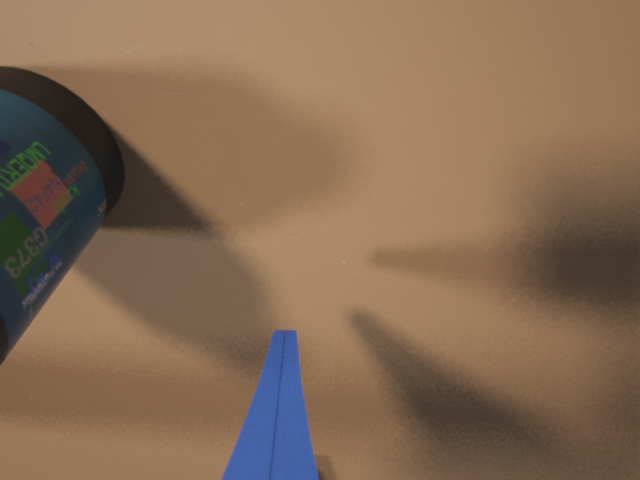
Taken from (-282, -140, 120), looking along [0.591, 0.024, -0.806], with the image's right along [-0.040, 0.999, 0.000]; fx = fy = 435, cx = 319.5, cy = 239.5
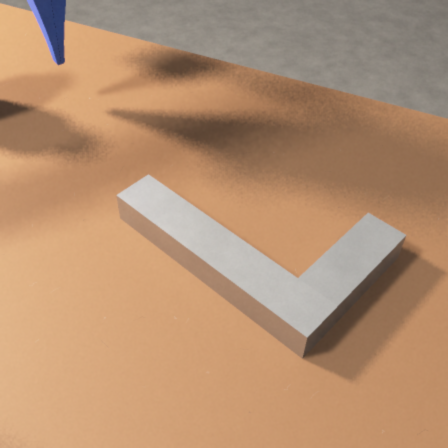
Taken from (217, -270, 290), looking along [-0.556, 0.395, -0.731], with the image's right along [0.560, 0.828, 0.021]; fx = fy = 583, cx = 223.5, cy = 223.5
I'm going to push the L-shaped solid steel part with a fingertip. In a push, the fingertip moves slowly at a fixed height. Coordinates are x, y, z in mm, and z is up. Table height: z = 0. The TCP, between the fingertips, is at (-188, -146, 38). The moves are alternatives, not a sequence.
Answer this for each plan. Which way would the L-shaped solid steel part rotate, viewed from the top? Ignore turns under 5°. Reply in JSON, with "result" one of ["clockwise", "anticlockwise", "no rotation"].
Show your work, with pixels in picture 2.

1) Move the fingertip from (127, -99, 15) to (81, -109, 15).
Center of mass: (260, 260)
Path: (380, 339) to (311, 290)
Looking along the push, its line passes 1 mm right of the center of mass.
That leaves almost no lever to turn it.
Answer: {"result": "no rotation"}

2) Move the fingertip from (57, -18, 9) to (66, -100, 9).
Center of mass: (260, 260)
Path: (391, 212) to (306, 273)
Looking along the push, its line passes 24 mm left of the center of mass.
Pushing on the left turns it clockwise.
Answer: {"result": "clockwise"}
